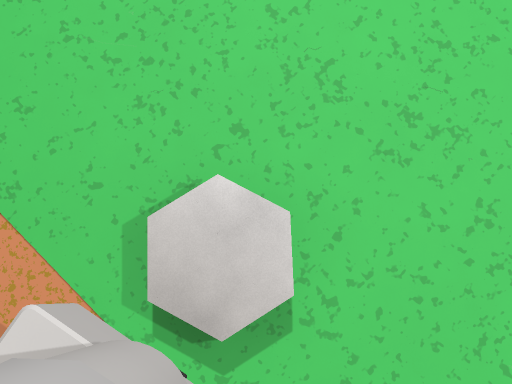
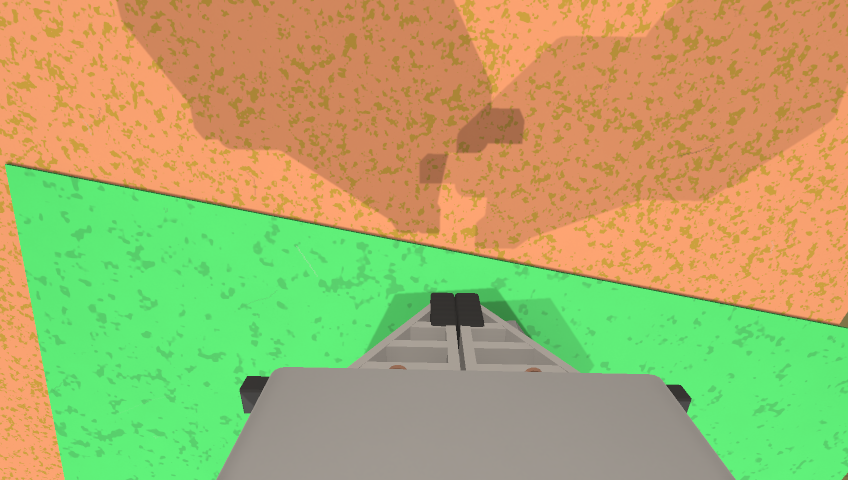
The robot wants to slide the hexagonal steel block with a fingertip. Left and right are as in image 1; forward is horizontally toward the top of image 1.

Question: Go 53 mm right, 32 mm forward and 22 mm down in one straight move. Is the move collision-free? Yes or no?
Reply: No
